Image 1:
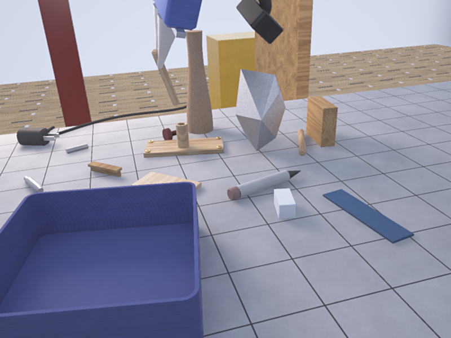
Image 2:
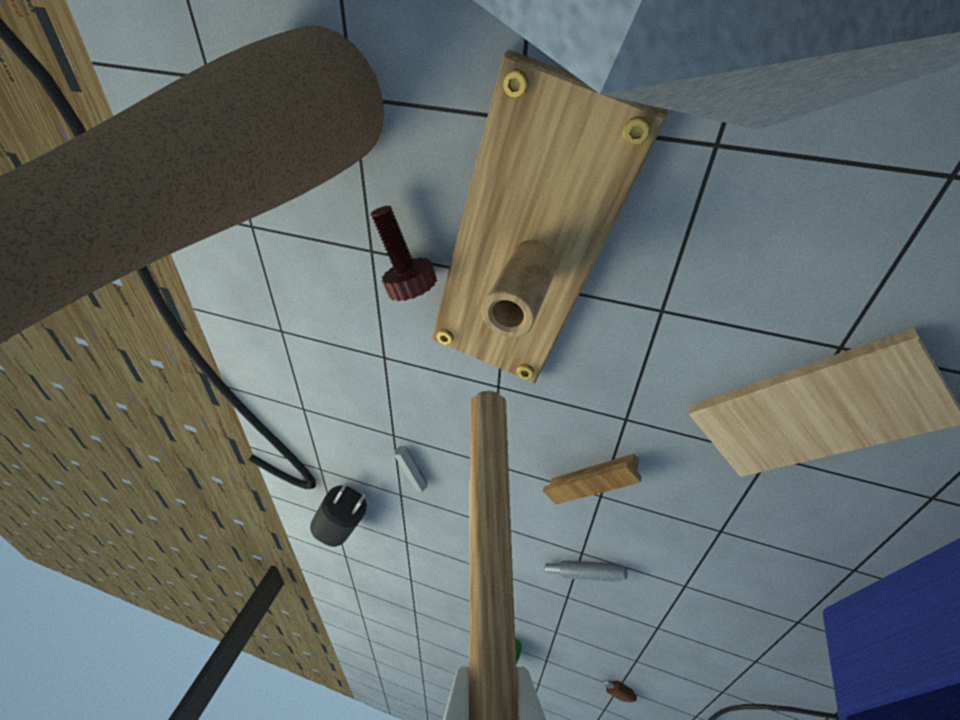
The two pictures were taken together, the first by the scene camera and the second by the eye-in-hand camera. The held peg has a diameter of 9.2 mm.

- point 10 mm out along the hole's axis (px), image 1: [180, 116]
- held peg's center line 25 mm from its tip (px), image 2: [489, 492]
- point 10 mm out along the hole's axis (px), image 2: [496, 336]
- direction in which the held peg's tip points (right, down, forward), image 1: [0.22, 0.65, 0.73]
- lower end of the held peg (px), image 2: [488, 396]
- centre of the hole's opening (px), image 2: [507, 315]
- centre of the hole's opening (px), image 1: [181, 123]
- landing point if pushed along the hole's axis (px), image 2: [517, 331]
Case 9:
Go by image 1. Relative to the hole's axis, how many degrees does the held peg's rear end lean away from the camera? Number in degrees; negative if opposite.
-22
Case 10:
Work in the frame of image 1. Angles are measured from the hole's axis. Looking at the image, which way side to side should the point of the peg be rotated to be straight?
Left
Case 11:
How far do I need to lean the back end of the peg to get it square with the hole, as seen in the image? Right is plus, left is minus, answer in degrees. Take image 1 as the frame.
14°
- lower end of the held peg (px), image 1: [176, 104]
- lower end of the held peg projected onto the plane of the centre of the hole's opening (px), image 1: [178, 125]
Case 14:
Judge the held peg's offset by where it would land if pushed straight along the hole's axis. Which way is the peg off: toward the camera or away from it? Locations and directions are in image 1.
Toward the camera, 4 mm.
